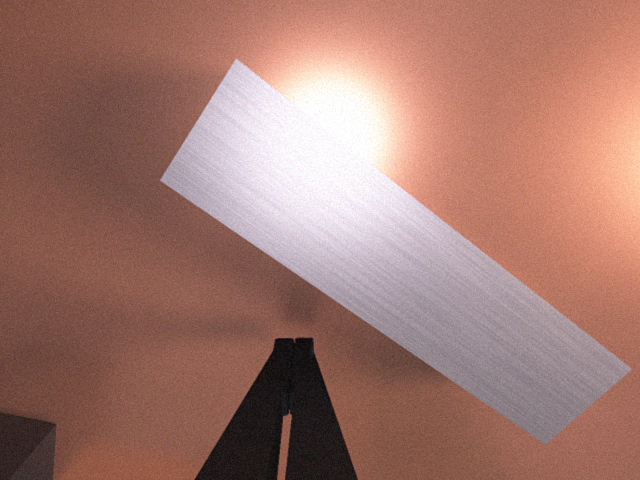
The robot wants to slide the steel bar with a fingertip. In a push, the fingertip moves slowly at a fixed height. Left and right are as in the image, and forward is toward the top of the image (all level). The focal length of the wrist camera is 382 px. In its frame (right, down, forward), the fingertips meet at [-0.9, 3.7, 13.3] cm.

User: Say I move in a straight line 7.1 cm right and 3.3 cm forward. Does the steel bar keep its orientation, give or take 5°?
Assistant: No

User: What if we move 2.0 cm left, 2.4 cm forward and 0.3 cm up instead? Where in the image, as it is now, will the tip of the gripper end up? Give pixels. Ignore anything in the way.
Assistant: [230, 287]
